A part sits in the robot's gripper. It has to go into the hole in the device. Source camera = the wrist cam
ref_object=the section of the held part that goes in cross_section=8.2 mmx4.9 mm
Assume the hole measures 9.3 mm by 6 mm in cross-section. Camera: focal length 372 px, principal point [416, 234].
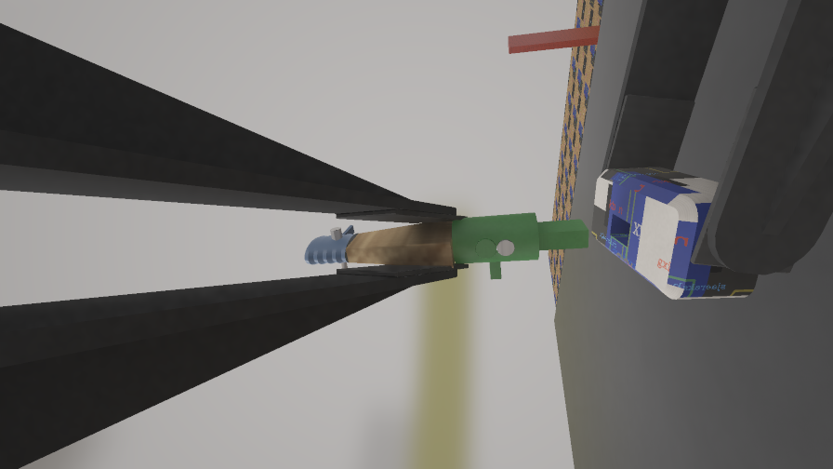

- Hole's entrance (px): [619, 229]
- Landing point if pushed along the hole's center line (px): [617, 231]

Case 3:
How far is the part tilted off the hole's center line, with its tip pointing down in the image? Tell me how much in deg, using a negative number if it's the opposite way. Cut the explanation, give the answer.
-1
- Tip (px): [584, 233]

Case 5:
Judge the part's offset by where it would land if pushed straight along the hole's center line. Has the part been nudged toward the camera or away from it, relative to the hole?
Away from it

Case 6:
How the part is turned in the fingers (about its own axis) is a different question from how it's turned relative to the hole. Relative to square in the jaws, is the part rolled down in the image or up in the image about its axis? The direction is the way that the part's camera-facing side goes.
Down

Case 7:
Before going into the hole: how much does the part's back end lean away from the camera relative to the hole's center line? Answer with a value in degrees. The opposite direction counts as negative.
10

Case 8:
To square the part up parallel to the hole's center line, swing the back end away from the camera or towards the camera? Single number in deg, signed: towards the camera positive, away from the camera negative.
10
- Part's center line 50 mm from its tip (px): [400, 244]
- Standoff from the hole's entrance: 8.3 mm
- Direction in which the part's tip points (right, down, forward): [0.98, -0.07, -0.21]
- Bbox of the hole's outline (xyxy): [609, 213, 630, 247]
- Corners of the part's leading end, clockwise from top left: [581, 219], [588, 230], [588, 247], [581, 235]
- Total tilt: 10°
